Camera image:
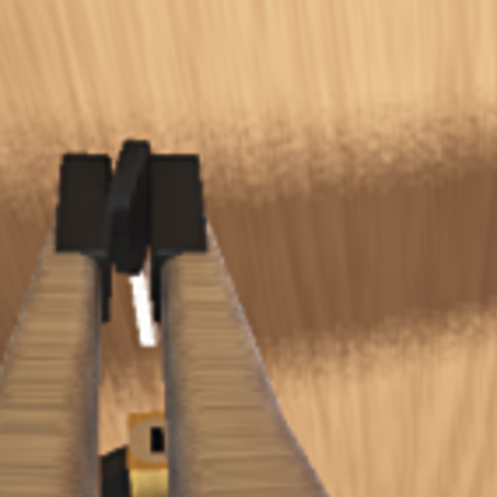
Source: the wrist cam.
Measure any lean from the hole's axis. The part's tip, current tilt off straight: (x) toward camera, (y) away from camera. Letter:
y
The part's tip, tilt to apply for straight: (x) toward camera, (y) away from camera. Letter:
x
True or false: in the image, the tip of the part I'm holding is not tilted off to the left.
True
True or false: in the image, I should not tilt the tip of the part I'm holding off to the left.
False
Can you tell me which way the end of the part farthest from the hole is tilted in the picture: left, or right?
Left
